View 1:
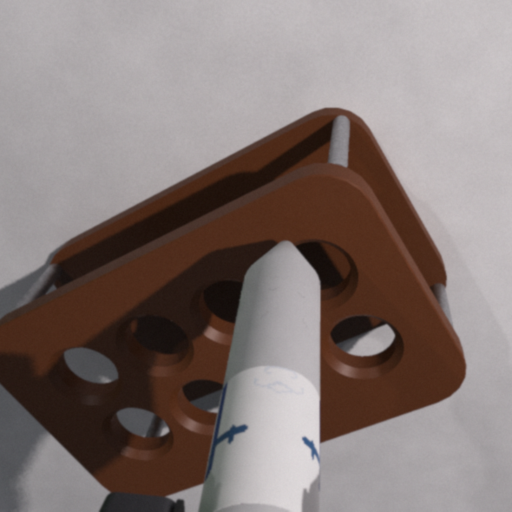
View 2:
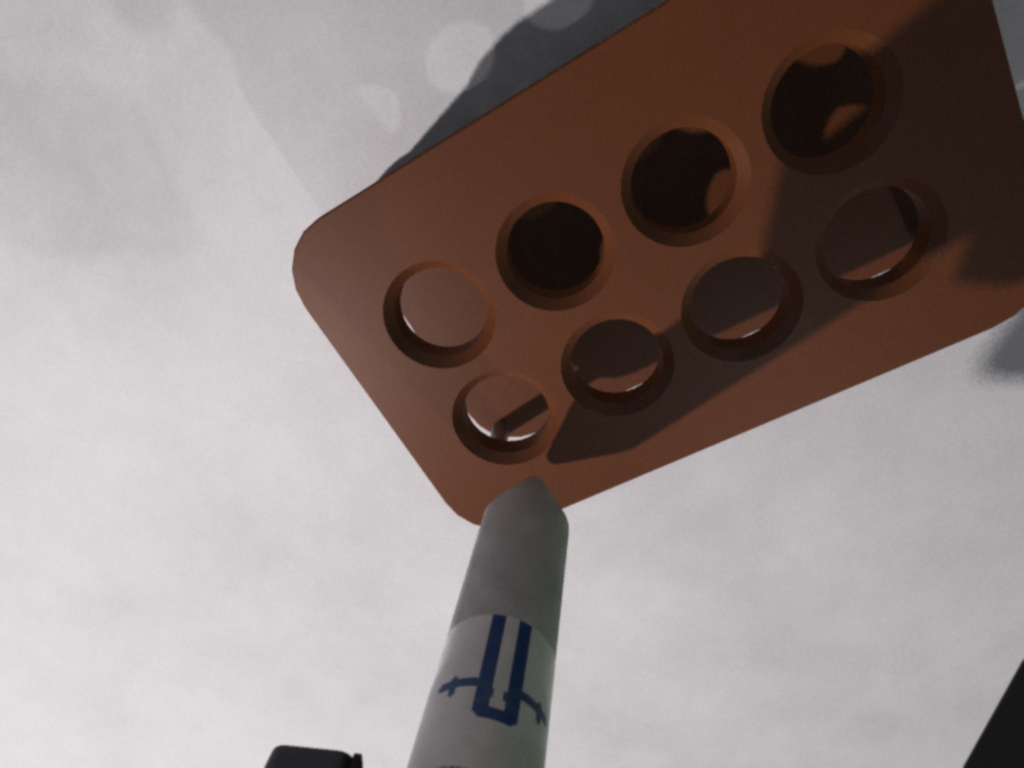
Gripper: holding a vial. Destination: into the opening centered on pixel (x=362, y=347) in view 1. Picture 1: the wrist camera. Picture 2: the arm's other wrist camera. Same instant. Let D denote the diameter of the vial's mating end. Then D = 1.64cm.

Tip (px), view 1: (285,248)
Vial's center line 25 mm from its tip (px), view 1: (278,317)
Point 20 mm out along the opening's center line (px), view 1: (362,405)
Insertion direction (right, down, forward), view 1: [0.08, -0.43, 0.90]
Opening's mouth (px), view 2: (439,316)
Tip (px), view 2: (534,484)
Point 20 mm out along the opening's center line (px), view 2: (418,357)
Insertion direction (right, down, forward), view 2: [0.08, -0.43, 0.90]
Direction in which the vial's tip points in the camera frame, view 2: [0.14, -0.41, 0.90]
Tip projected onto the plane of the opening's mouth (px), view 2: (535,469)
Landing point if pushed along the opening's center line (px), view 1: (288,235)
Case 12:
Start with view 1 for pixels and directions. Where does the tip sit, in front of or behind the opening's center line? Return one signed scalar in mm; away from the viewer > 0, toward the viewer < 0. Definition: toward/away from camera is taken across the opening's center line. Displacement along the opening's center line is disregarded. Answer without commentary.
-32.8
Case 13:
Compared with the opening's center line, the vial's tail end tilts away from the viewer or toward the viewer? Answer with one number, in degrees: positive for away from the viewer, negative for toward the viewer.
0.9
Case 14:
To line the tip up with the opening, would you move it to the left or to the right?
Right
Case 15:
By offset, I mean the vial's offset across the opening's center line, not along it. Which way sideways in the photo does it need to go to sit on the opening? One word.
right
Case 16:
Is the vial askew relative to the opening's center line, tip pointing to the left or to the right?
Left
